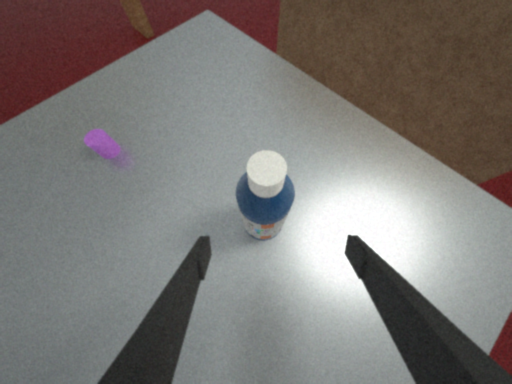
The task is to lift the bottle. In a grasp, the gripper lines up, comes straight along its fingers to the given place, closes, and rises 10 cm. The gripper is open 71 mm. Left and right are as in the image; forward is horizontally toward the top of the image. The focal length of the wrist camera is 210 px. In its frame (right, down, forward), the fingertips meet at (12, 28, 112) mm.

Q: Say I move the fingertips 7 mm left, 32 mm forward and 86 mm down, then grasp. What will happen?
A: It slips out as the fingers close.

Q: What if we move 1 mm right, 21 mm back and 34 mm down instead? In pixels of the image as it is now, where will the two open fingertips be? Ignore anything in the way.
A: (221, 286) and (332, 285)

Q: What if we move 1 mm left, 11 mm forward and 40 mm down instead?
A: (222, 237) and (320, 236)

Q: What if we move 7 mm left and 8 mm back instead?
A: (195, 259) and (332, 258)

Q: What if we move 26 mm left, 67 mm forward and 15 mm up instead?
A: (170, 124) and (291, 122)

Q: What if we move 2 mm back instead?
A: (210, 248) and (345, 246)

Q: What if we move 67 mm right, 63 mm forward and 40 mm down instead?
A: (308, 173) and (396, 172)

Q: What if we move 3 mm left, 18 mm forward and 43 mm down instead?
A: (220, 229) and (315, 228)

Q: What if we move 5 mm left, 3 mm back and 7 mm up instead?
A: (196, 249) and (340, 247)
